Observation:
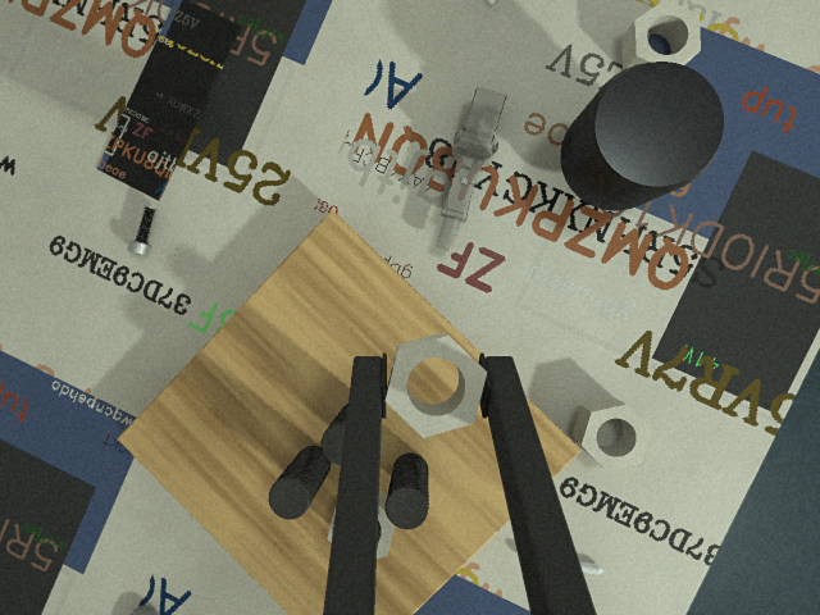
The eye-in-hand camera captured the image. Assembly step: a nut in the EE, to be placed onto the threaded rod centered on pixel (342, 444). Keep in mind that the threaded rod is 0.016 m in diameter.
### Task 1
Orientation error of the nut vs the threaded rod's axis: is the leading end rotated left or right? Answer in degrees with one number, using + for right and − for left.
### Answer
-4
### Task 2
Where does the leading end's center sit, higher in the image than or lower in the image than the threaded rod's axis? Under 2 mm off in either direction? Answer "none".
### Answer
higher
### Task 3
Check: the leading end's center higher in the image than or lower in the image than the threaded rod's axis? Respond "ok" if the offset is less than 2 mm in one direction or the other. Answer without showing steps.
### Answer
higher
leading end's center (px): (432, 377)
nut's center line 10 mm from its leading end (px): (435, 384)
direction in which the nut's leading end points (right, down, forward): [0.00, -0.02, 1.00]
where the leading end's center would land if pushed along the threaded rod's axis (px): (432, 367)
